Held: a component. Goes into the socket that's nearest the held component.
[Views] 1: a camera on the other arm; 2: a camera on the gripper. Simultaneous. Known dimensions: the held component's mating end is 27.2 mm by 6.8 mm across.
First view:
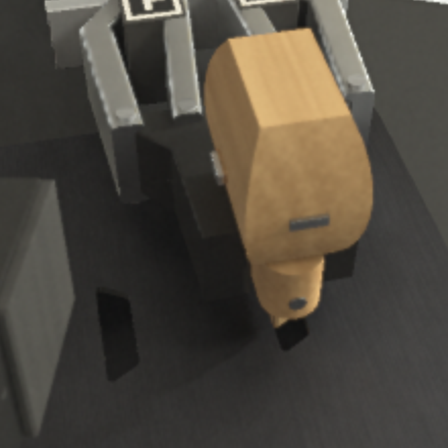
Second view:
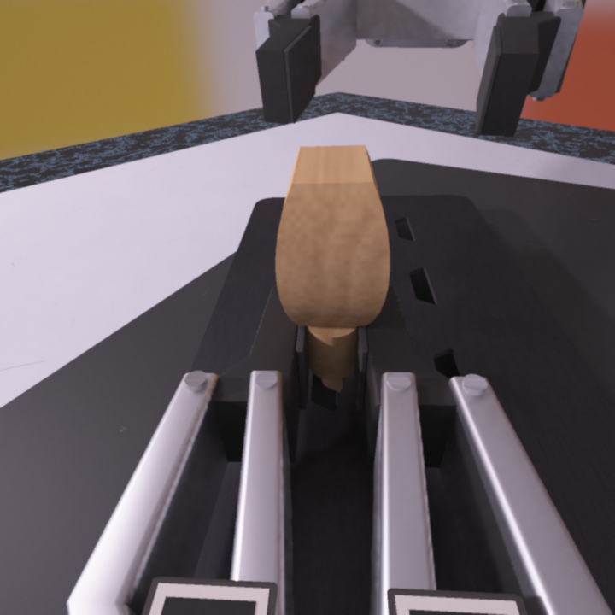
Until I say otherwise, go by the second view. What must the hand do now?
Shift the component 2 mm to the left. Then slide it straight in.
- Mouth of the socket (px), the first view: [283, 301]
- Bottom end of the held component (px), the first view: [273, 292]
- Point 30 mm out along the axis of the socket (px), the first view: [288, 217]
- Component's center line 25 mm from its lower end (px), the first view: [278, 221]
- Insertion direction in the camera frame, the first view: [0.03, 0.68, 0.73]
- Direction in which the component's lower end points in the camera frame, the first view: [0.02, 0.68, 0.73]
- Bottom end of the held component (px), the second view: [331, 367]
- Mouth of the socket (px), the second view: [324, 376]
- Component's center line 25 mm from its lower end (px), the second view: [332, 304]
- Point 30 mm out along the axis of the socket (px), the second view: [323, 302]
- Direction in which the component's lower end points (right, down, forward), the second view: [0.04, 0.80, 0.59]
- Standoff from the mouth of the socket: 4 mm
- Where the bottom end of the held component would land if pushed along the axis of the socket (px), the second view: [331, 376]
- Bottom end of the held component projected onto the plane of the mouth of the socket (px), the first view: [273, 303]
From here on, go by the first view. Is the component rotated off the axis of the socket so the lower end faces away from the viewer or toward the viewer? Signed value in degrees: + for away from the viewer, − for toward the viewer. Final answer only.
0
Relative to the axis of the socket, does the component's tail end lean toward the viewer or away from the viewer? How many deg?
0°
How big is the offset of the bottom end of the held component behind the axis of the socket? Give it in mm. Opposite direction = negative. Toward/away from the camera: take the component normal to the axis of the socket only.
-1
